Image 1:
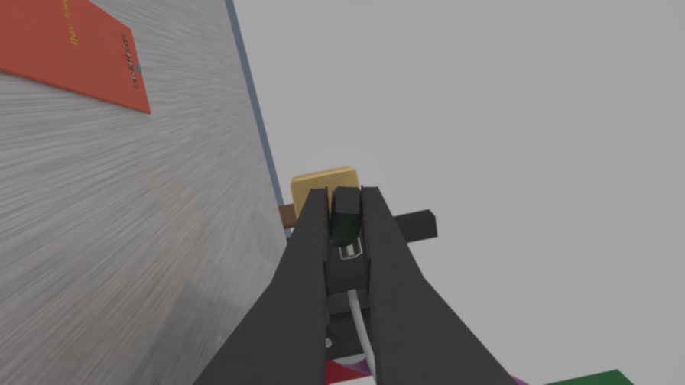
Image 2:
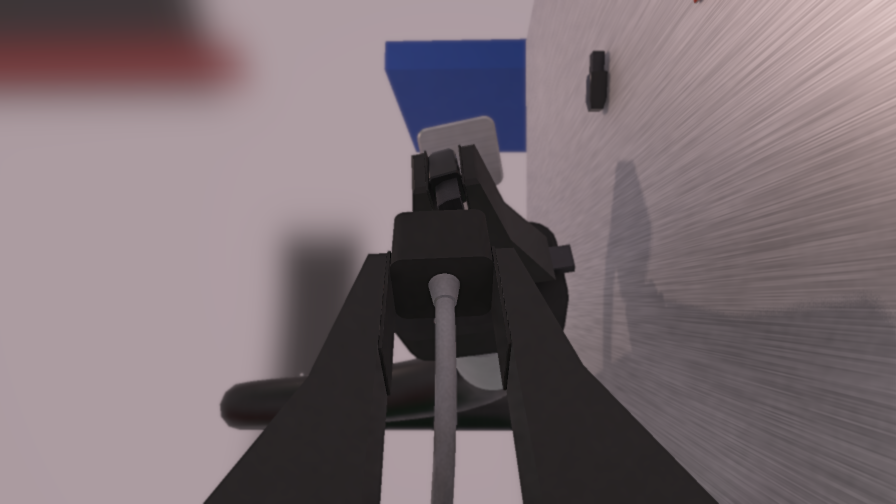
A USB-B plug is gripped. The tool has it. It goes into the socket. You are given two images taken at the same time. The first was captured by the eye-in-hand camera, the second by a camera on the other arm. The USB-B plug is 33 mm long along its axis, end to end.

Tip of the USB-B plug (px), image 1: (342, 237)
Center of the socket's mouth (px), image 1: (350, 247)
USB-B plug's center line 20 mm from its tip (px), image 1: (345, 217)
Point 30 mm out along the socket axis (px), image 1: (351, 213)
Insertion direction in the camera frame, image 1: [0.00, 0.50, 0.87]
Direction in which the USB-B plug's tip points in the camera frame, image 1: [-0.05, 0.45, 0.89]
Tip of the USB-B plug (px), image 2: (451, 210)
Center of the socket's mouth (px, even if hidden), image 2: (441, 233)
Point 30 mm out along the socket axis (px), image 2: (439, 177)
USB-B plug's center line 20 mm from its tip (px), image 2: (446, 179)
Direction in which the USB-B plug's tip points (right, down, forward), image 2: [0.08, 0.60, -0.80]
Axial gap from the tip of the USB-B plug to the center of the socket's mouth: 10.0 mm
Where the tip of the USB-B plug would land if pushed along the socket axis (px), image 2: (453, 231)
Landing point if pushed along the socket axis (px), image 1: (342, 247)

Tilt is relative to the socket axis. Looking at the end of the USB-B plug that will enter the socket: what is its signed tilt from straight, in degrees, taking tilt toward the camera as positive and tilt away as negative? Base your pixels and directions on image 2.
3°

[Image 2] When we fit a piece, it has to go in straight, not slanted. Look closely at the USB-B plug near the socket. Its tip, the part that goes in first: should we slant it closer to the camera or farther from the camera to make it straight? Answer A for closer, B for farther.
B

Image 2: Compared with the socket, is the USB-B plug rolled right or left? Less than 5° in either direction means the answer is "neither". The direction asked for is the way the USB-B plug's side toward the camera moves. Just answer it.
Left

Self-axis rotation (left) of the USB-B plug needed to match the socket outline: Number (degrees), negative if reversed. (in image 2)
-13

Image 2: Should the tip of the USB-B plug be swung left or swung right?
It should be swung left.

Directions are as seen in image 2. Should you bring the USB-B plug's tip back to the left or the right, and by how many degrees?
The left, 2°

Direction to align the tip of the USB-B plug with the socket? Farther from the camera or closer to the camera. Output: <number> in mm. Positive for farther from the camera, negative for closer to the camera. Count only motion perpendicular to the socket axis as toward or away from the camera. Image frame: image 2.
+0.4

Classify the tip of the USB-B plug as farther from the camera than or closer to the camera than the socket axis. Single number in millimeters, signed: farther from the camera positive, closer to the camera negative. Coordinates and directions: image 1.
-0.2

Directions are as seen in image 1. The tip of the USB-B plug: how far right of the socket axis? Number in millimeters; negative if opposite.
-3.2

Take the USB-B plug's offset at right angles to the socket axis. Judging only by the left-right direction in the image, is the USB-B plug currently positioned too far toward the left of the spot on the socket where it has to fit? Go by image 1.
Yes
